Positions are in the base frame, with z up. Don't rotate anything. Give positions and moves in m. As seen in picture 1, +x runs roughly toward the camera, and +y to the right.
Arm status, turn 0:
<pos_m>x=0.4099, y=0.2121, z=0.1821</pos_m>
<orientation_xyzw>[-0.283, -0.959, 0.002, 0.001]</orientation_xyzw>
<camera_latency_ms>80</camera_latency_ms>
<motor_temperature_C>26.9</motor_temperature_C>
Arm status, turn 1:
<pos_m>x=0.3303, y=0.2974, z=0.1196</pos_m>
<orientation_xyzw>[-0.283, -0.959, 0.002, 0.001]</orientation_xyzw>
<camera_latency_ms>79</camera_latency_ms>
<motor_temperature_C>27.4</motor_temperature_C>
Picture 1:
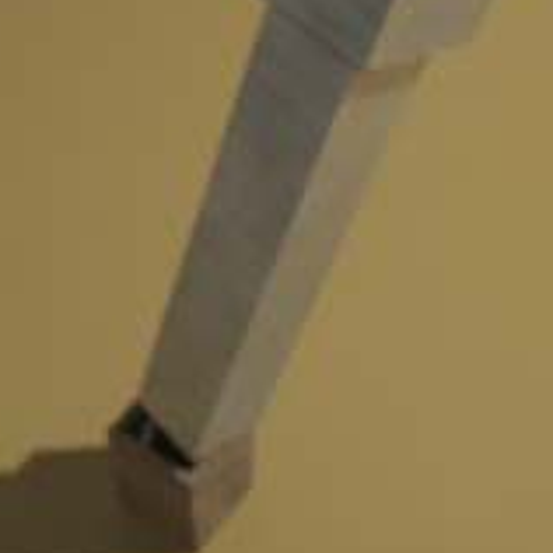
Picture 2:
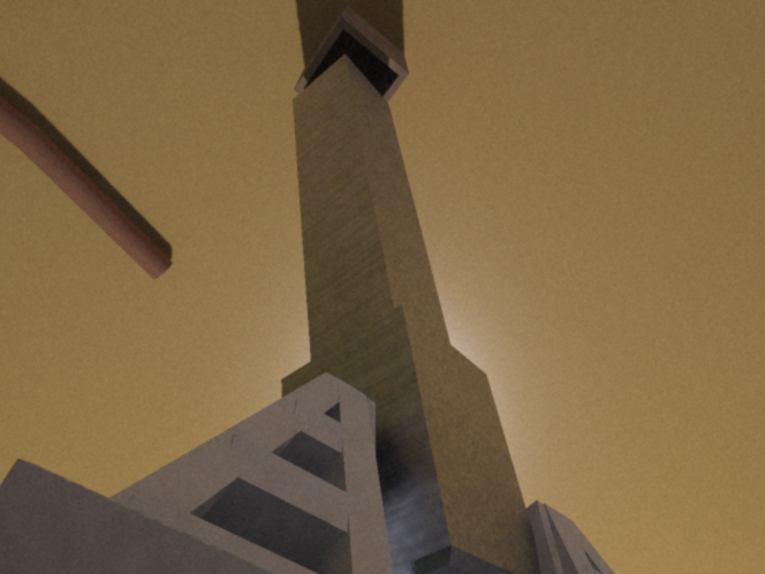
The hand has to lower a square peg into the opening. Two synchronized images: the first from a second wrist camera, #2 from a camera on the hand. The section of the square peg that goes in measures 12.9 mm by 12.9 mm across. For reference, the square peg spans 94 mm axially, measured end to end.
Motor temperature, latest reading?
27.4 C

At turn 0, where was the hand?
x=0.4099, y=0.2121, z=0.1821
